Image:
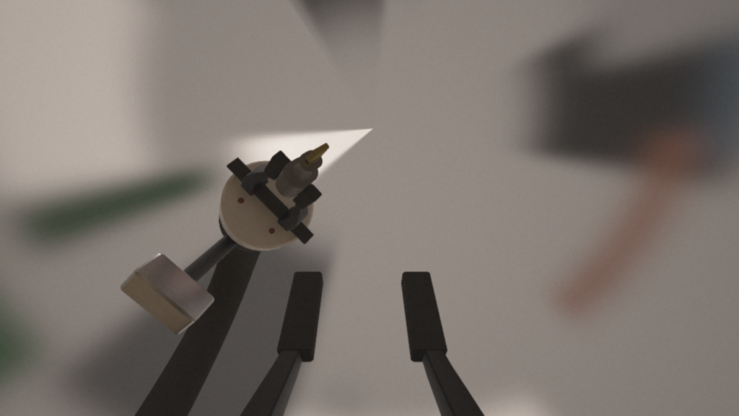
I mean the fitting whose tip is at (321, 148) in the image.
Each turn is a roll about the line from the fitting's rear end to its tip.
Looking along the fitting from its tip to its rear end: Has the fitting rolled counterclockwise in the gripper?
No
